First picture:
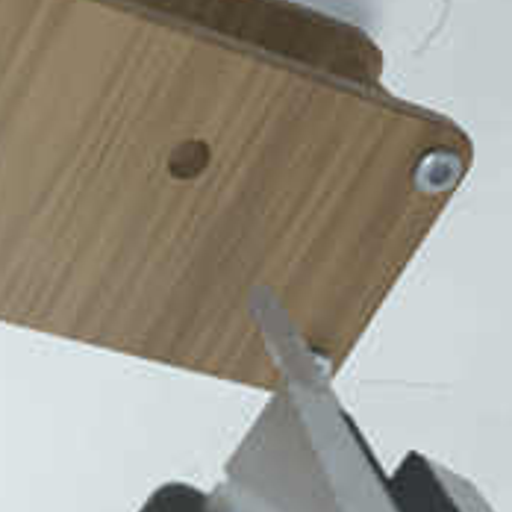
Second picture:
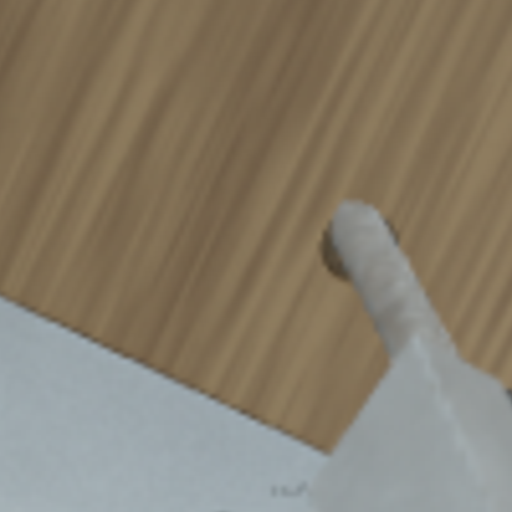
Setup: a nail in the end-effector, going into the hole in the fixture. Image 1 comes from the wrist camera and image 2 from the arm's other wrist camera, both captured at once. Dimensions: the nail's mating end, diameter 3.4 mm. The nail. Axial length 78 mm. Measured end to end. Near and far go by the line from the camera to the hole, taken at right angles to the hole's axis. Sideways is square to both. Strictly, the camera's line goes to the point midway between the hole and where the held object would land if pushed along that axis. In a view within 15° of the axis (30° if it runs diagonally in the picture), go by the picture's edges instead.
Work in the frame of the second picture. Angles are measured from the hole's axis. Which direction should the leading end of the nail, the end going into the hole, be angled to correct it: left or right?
right

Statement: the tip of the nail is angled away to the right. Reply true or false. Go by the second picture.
false

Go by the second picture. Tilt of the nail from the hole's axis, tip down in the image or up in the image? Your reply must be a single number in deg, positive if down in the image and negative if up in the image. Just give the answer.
-16

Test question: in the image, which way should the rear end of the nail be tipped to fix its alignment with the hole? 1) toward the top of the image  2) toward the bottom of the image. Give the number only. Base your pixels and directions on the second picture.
1

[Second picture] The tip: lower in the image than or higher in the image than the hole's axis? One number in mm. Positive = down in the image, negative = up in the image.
-3.7
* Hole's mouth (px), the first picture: (189, 159)
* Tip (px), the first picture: (254, 288)
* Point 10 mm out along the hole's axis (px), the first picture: (218, 201)
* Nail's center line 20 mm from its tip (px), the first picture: (288, 348)
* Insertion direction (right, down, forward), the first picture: [-0.23, -0.56, 0.80]
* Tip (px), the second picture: (343, 204)
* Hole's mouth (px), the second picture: (359, 247)
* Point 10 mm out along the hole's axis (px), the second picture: (351, 253)
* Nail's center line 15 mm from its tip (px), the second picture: (385, 282)
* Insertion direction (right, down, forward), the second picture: [0.23, -0.04, 0.97]
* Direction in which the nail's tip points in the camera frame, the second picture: [0.00, -0.32, 0.95]
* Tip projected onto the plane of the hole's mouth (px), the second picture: (362, 195)
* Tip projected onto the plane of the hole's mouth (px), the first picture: (185, 186)

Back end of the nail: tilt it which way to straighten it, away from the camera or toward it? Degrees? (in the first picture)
Away from the camera, 21°

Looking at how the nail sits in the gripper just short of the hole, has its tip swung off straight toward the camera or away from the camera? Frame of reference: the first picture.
Its tip has swung 21° away from the camera.

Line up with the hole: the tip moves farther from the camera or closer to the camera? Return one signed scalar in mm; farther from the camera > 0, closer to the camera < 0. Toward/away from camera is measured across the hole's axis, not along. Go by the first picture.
-3.0
